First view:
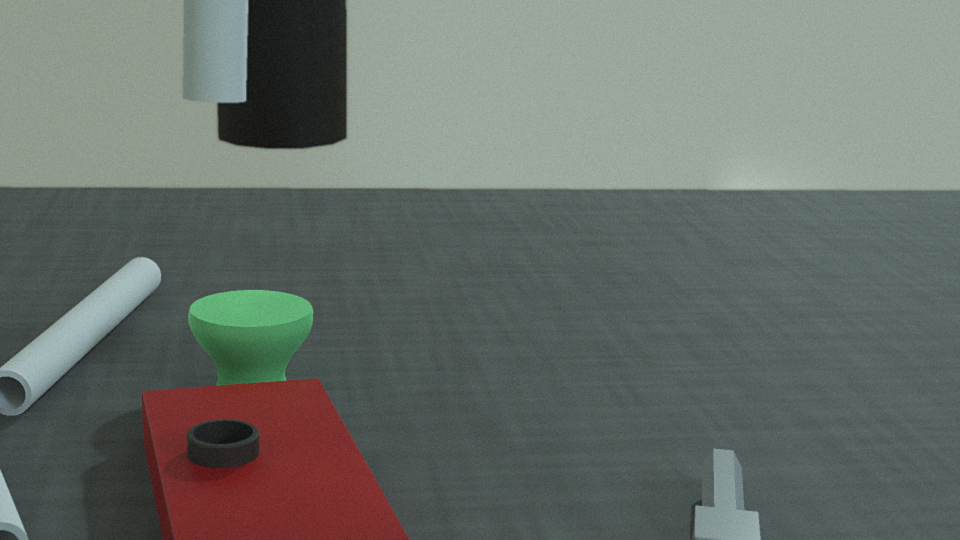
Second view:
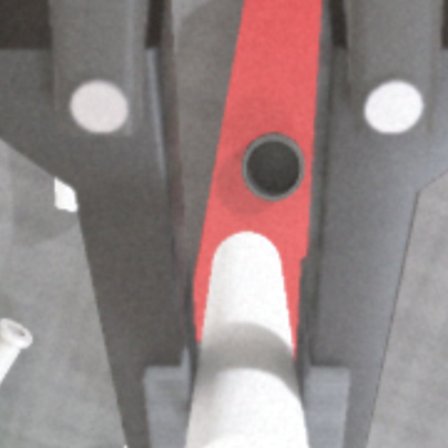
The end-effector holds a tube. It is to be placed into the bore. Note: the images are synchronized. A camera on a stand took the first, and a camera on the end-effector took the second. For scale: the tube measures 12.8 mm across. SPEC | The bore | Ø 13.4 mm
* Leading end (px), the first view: (214, 99)
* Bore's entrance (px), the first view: (223, 432)
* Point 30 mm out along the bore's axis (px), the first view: (221, 305)
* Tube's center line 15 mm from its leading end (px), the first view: (215, 25)
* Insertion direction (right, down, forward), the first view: [-0.04, 0.96, 0.28]
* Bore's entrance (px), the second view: (273, 168)
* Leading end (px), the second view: (246, 267)
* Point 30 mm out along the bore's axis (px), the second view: (269, 189)
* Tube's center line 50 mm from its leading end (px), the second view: (246, 333)
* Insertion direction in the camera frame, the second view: [0.05, -0.44, 0.90]
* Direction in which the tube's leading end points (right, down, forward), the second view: [0.00, -0.40, 0.92]
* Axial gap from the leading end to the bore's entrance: 77 mm
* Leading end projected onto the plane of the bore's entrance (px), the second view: (261, 194)
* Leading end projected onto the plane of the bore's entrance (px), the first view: (219, 444)
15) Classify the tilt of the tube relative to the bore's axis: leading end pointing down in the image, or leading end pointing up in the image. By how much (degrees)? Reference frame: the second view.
Down, 3 deg
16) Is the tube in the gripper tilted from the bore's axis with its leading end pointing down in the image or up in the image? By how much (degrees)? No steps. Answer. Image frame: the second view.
Down, 3 deg
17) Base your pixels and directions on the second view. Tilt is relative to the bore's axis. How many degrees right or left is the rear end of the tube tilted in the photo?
3° right.
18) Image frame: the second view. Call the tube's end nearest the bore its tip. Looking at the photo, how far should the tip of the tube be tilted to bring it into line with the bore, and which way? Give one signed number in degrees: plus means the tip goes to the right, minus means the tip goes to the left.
3°
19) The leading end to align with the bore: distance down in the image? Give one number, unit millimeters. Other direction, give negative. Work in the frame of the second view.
-6
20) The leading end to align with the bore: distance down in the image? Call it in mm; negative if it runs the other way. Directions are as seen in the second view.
-6
